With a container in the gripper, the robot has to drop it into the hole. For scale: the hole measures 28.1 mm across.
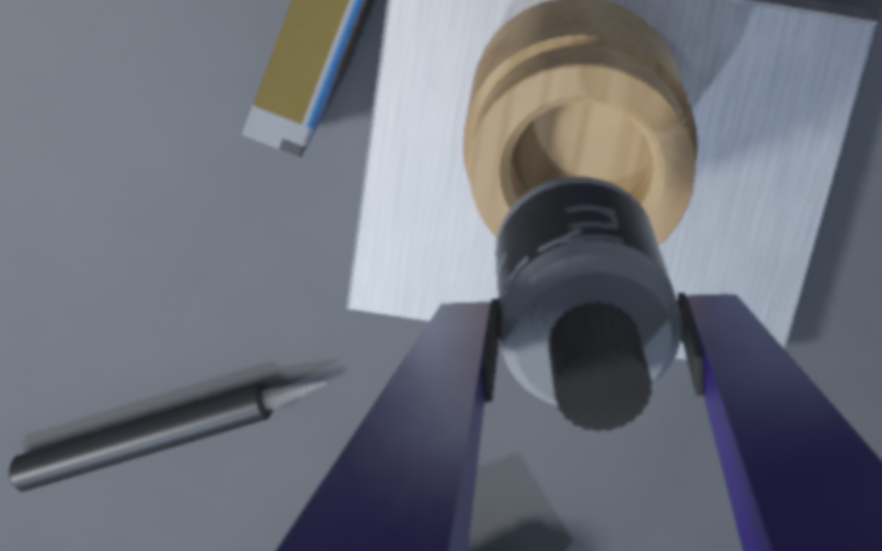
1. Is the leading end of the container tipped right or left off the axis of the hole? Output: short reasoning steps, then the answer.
Leading end at (573, 243)
30 mm back along its center line: (593, 342)
If it were straight, that would be at (579, 334)
The difference has a component of 14.0 px right
At about 6.85 px/mm, that's 14.0 / 6.85 = 2.0 mm
Its rear end leans asin(2.0 / 30) = 4° that way, so its leading end points left
Answer: Left
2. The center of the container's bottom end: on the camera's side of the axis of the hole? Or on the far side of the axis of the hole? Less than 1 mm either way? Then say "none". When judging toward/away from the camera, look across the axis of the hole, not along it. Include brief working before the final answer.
Leading end at (573, 243), hole at (582, 173)
Gap along the axis ≈ 28.8 mm
Pushed straight in, it lands at (570, 177)
Its miss has a component of 2.4 px away from the camera
Scale that way ≈ 4.76 px/mm
Offset = 2.4 / 4.76 = 0.5 mm
Answer: none
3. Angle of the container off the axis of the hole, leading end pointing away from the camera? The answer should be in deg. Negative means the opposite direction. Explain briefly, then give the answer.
If it were straight, the container would be seen about 26° from end-on
It's seen about 29° from end-on
Its rear end leans 29 - 26 = 3° away from the camera, so its leading end points towards the camera
Answer: -3
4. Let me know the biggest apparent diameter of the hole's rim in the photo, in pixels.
145 px
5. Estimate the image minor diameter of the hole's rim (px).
133 px
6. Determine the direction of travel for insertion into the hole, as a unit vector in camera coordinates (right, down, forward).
[-0.01, -0.33, 0.94]
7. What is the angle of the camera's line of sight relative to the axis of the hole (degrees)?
23°
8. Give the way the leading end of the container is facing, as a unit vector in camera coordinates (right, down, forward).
[-0.08, -0.38, 0.92]
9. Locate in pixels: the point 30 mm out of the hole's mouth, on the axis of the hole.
(588, 242)
